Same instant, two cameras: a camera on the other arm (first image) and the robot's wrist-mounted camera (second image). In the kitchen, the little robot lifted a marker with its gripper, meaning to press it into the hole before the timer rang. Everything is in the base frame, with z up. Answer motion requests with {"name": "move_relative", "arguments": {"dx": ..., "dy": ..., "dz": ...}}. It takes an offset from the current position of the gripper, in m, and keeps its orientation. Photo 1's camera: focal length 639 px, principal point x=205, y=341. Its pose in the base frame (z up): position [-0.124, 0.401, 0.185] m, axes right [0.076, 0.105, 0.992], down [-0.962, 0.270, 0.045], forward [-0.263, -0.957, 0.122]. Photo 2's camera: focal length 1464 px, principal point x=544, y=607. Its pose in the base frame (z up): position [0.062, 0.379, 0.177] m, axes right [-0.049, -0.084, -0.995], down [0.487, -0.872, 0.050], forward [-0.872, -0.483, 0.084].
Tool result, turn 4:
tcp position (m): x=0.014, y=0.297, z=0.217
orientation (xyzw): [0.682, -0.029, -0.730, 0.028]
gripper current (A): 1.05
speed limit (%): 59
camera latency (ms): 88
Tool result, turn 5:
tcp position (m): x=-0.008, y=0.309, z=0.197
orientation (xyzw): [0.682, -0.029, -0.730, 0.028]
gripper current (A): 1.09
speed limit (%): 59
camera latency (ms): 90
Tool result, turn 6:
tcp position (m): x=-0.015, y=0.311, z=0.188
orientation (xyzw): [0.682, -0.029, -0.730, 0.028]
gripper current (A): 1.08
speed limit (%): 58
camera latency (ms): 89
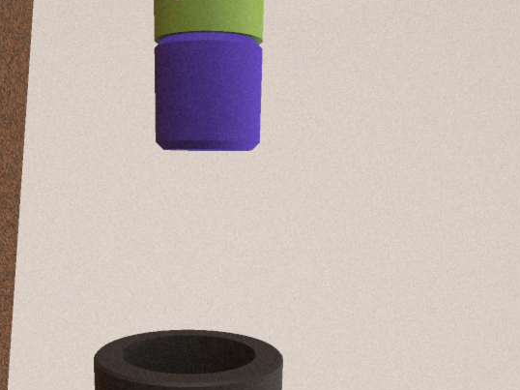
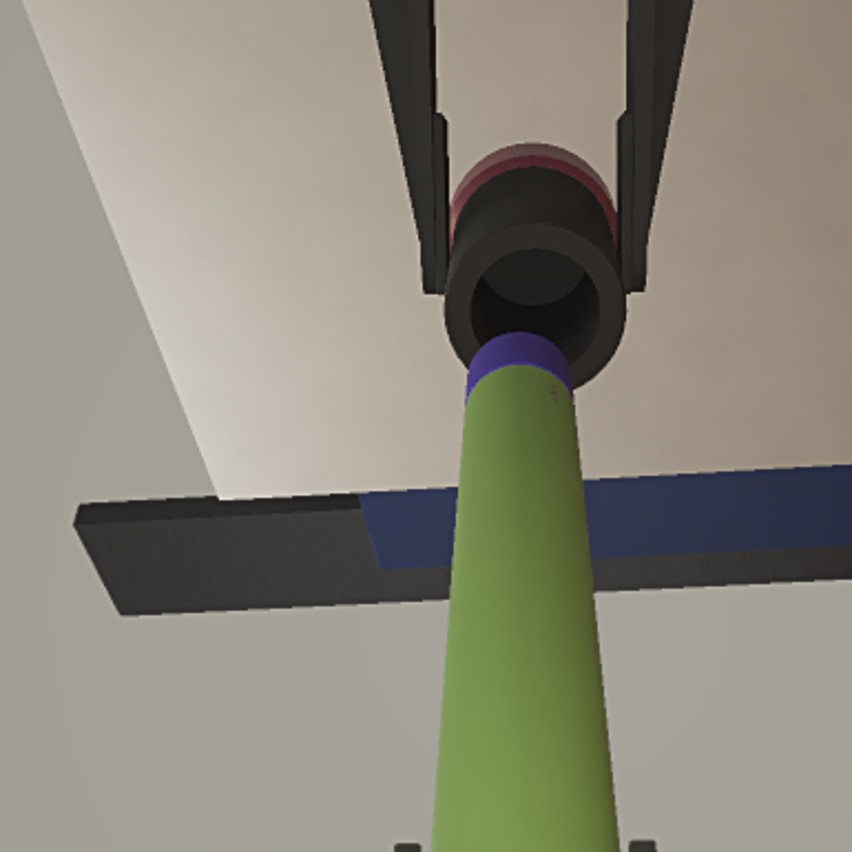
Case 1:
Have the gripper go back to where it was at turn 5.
{"name": "move_relative", "arguments": {"dx": 0.007, "dy": -0.002, "dz": 0.009}}

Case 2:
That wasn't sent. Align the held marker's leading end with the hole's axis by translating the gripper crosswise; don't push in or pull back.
{"name": "move_relative", "arguments": {"dx": 0.000, "dy": 0.000, "dz": -0.002}}
